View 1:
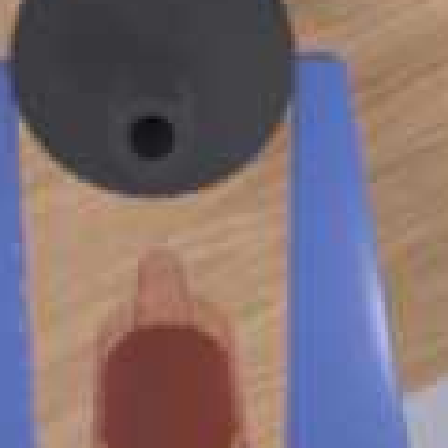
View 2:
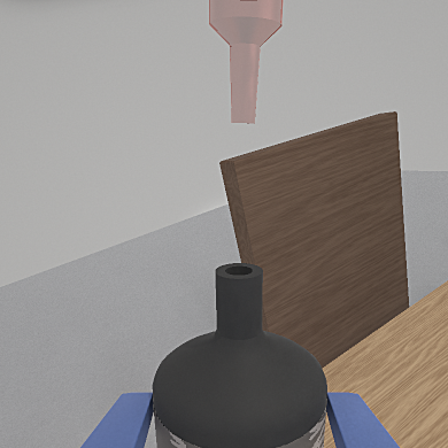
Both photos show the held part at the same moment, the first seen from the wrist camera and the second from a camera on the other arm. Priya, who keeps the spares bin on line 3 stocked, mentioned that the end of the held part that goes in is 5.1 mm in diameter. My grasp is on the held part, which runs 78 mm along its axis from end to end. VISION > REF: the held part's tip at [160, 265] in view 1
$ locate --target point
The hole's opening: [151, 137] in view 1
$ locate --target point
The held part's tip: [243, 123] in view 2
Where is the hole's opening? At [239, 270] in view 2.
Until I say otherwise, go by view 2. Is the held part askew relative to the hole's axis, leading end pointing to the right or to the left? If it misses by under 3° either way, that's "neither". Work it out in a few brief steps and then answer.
Leading end at [243, 123]
10 mm back along its center line: [244, 59]
If it were straight, that would be at [242, 59]
The difference has a component of 1.7 px to the right
At about 6.01 px/mm, that's 1.7 / 6.01 = 0.3 mm
Its back end leans asin(0.3 / 10) = 2° that way, so its leading end points to the left
Answer: neither
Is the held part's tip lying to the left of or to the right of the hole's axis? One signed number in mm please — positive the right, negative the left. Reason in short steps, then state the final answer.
Leading end at [243, 123], hole at [239, 270]
Gap along the axis ≈ 27.9 mm
Pushed straight in, it lands at [243, 273]
Its miss has a component of 4.7 px to the right
Scale that way ≈ 5.05 px/mm
Offset = 4.7 / 5.05 = 0.9 mm
Answer: +0.9
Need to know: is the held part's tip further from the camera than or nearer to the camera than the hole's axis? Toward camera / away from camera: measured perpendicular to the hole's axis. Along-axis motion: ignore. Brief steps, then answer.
View 2: leading end at [243, 123], hole at [239, 270]
View 1: leading end at [160, 265], hole at [151, 137]
Let g be the gap along the axis, d the offset away from view 2's camera, and s the offset to the right in view 2
s ≈ 0.9 mm
In view 2 it looks 25.7 mm out along the axis: 0.94 g + 0.33 d = 25.7
In view 1 it looks 12.1 mm out along the axis: 0.37 g - 0.93 d - 0.03 s = 12.1
Solving: g = 28.0 mm, d = -1.9 mm
Answer: nearer
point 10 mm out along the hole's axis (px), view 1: [151, 172]
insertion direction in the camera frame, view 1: [-0.01, -0.34, 0.94]
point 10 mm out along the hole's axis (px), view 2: [238, 221]
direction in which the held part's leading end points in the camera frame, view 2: [-0.02, 0.95, 0.33]
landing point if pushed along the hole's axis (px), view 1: [160, 152]
